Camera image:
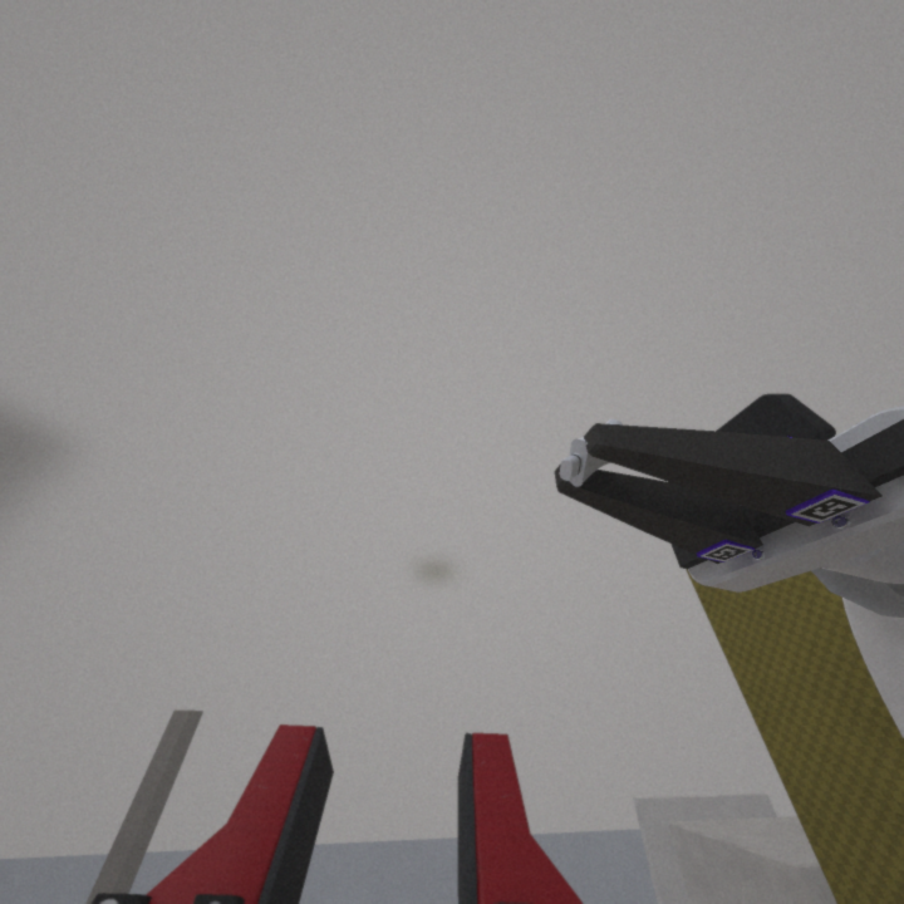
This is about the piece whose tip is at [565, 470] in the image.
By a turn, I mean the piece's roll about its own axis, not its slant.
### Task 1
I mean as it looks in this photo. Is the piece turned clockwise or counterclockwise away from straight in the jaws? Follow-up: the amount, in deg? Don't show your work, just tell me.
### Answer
Counterclockwise, 27.7°
